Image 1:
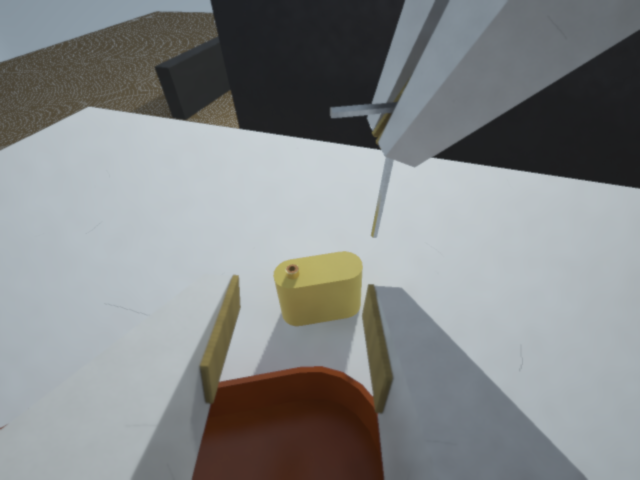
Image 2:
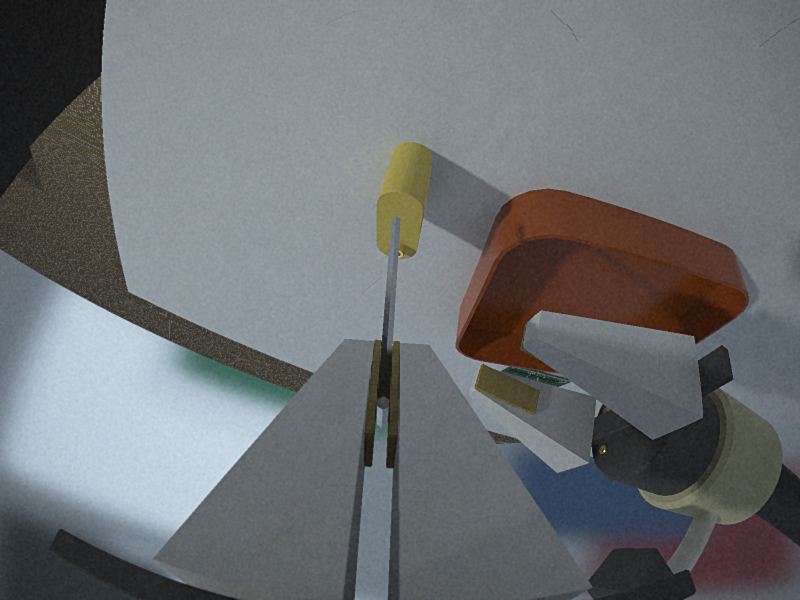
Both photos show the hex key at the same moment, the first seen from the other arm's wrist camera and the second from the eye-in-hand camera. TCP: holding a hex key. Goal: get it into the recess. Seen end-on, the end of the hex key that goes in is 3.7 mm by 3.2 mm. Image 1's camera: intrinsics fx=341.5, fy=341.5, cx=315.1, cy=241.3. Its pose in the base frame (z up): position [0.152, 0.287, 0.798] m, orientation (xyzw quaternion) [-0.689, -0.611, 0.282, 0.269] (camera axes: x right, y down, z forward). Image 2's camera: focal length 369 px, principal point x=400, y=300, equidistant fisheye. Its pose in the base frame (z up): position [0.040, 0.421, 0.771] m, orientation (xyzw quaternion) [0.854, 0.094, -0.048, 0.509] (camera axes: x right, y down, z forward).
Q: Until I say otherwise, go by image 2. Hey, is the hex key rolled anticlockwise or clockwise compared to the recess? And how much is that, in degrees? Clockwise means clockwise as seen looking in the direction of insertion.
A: Unclear from this view: somewhere between 20° clockwise and 12° anticlockwise. I'd look again from closer, or from another side.
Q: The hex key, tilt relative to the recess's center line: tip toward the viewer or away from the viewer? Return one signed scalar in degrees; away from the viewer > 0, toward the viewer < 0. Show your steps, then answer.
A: If it were straight, the hex key would be seen about 49° from end-on
It's seen about 47° from end-on
Its rear end leans 49 - 47 = 2° toward the viewer, so its tip points away from the viewer
Answer: 2
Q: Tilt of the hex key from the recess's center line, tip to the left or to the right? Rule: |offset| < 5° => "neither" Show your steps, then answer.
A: Tip at x=396, y=219
50 mm back along its center line: x=386, y=349
If it were straight, that would be at x=364, y=349
The difference has a component of 21.6 px to the right
At about 3.48 px/mm, that's 21.6 / 3.48 = 6.2 mm
Its rear end leans asin(6.2 / 50) = 7° that way, so its tip points to the left
Answer: left
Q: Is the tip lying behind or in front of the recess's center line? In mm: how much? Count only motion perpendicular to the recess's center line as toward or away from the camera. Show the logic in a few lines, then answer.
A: Image 2: tip at x=396, y=219, recess at x=396, y=253
Image 1: tip at x=374, y=235, recess at x=292, y=268
Let g be the gap along the axis, d the offset away from image 2's camera, and s the offset to the right in image 2
s ≈ -3.6 mm
In image 2 it looks -12.0 mm out along the axis: 0.81 g + 0.58 d + 0.01 s = -12.0
In image 1 it looks 41.3 mm across the axis (right is positive): -0.99 d - 0.11 s = 41.3
Solving: g = 14.8 mm, d = -41.3 mm
Answer: 41.3 mm in front
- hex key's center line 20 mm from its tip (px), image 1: x=380, y=206
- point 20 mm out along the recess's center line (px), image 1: x=287, y=239
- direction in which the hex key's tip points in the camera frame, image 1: [0.00, 0.63, 0.78]
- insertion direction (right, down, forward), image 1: [0.06, 0.72, 0.70]
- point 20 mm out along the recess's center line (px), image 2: x=388, y=289
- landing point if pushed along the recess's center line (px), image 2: x=403, y=191
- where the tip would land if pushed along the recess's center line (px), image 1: x=372, y=256
